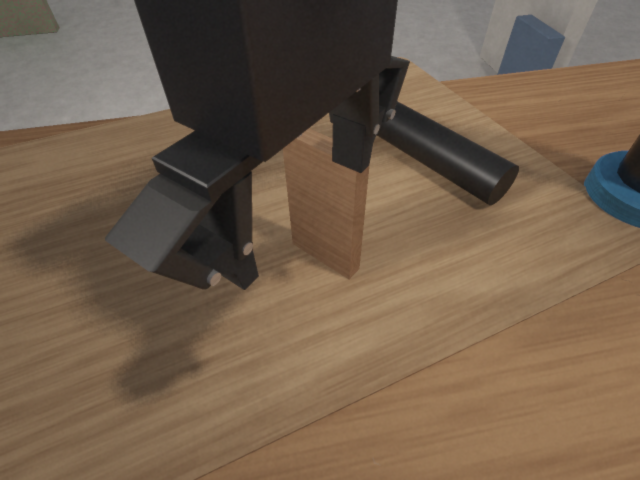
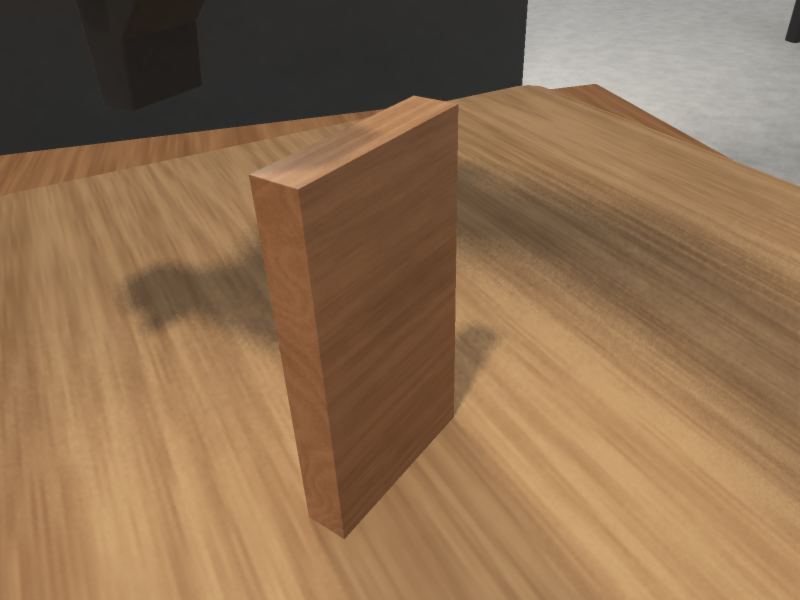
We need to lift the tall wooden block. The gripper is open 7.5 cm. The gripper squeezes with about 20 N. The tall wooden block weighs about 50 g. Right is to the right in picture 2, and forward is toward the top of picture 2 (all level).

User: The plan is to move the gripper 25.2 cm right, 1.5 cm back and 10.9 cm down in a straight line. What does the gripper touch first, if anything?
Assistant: The tall wooden block
